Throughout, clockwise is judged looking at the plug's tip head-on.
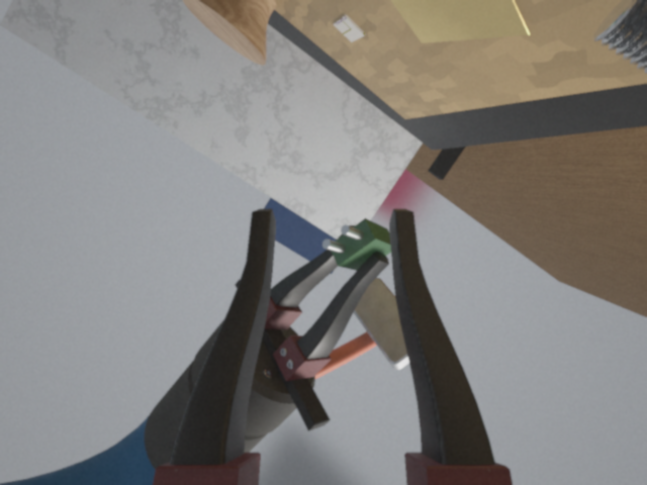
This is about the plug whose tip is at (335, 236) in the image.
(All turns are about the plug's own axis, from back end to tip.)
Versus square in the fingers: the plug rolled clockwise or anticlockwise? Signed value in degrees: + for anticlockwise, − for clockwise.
-14

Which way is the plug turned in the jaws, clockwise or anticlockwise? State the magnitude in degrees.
clockwise, 14 degrees
